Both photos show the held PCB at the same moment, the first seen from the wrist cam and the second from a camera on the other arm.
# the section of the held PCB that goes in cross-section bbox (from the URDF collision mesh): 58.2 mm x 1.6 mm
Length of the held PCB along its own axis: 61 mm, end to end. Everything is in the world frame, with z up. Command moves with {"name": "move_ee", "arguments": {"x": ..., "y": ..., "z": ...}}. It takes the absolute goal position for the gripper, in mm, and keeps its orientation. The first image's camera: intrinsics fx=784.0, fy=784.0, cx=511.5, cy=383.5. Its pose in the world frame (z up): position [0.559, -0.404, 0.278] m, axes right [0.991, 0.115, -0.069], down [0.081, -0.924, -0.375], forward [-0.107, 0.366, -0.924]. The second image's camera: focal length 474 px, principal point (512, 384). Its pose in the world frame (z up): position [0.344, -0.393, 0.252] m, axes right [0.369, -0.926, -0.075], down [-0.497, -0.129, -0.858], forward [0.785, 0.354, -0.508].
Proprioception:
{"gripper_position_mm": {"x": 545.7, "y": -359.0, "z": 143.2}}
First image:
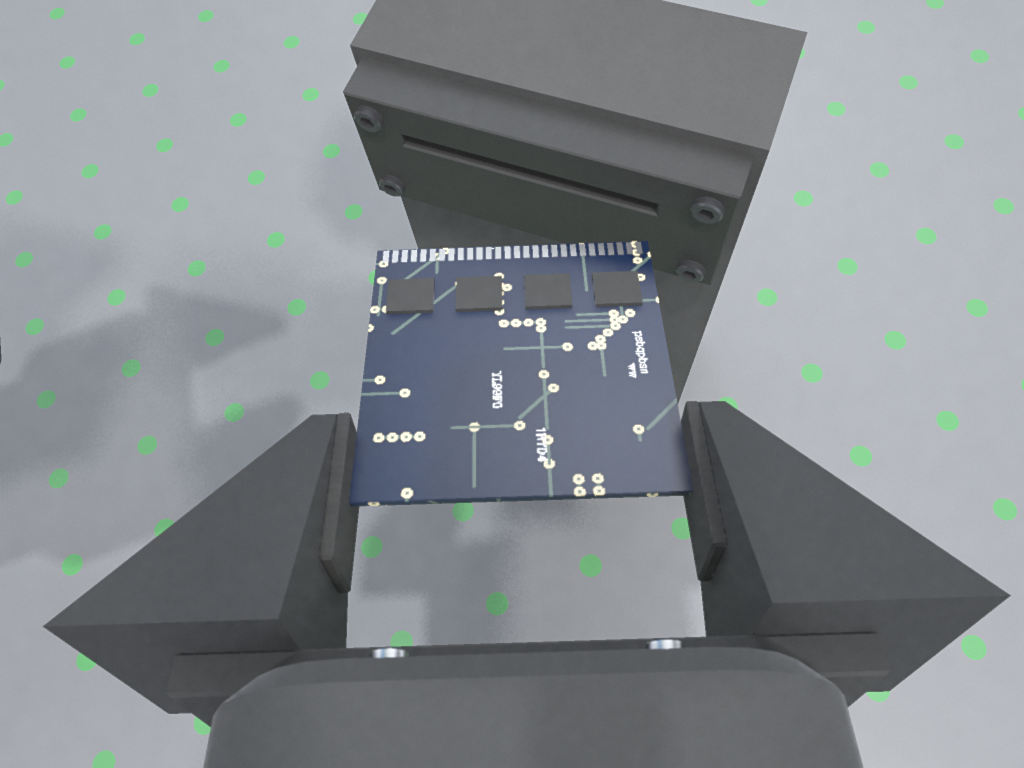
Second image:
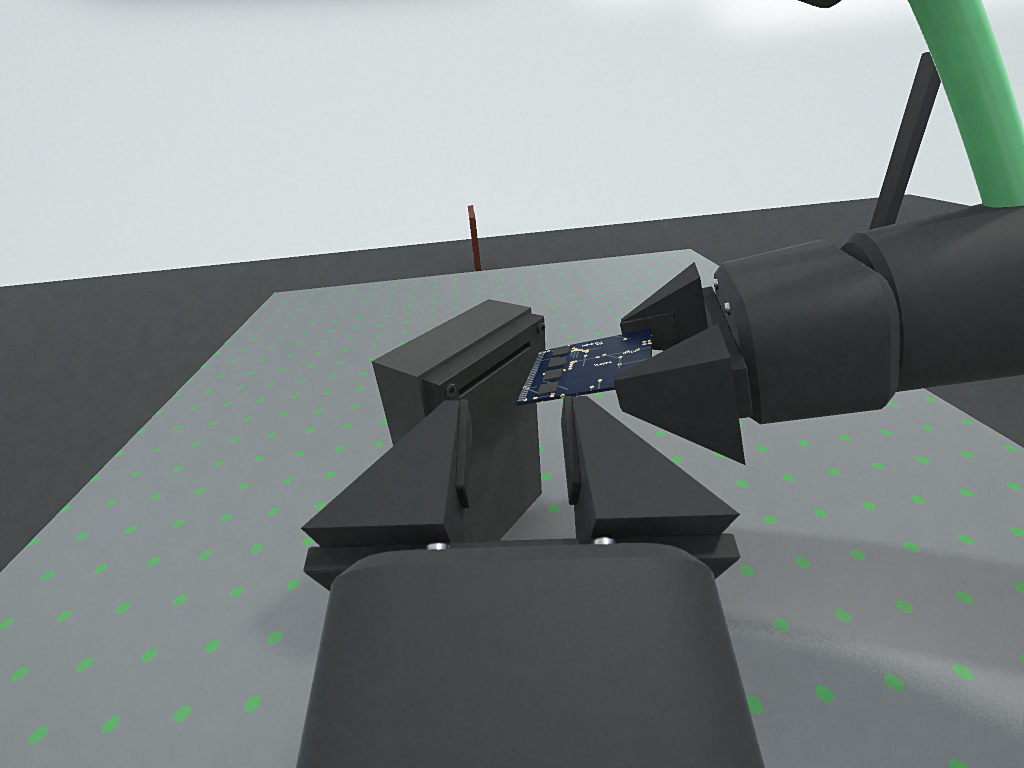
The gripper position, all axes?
{"x": 545.7, "y": -359.0, "z": 143.2}

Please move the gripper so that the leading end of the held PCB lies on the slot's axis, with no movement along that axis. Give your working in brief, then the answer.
Now at {"x": 545.7, "y": -359.0, "z": 143.2}
Move by {"x": -3.4, "y": 0.9, "z": 2.3}
x: 545.7 - 3.4 = 542.3
y: -359.0 + 0.9 = -358.1
z: 143.2 + 2.3 = 145.5
=> {"name": "move_ee", "arguments": {"x": 542.3, "y": -358.1, "z": 145.5}}
